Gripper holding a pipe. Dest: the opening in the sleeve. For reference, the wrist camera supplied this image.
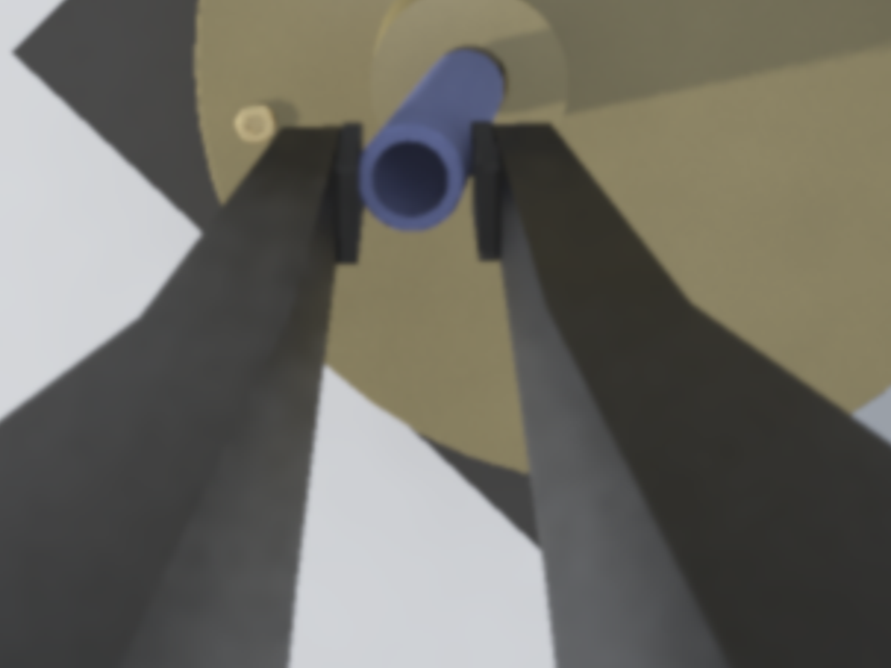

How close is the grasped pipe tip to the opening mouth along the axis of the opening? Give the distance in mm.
Can't tell exactly when looking along the axis: probably 0 to 6 mm. A look from the side would settle it.

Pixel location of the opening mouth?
[469, 84]

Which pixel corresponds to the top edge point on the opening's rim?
[469, 45]

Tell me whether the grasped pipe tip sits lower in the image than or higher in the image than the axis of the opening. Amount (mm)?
Lower, 0.2 mm

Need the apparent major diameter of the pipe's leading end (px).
78 px

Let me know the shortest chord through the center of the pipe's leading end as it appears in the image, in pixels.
76 px

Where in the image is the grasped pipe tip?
[464, 88]

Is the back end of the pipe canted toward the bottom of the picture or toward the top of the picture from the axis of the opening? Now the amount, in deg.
Down, 0.7 deg

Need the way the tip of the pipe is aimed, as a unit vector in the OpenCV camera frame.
[0.07, -0.10, 0.99]

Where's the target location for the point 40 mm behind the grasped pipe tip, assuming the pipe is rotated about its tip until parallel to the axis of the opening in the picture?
[481, 157]

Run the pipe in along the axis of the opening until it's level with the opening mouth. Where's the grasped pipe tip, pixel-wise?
[464, 85]

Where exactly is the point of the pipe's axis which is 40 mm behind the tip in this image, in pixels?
[420, 162]

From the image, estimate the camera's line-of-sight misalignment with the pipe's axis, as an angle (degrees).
10.7 deg

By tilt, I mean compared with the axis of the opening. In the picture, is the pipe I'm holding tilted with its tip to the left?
No

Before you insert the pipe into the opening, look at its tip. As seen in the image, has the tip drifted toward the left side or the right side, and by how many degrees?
The right side, 7.5 degrees

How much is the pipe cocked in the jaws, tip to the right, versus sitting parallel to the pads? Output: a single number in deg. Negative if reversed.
7.6

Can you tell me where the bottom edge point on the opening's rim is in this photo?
[469, 123]

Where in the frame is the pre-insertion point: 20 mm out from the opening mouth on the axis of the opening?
[477, 112]

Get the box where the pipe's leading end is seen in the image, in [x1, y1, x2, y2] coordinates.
[426, 50, 503, 126]

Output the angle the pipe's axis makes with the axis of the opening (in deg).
7.6 deg
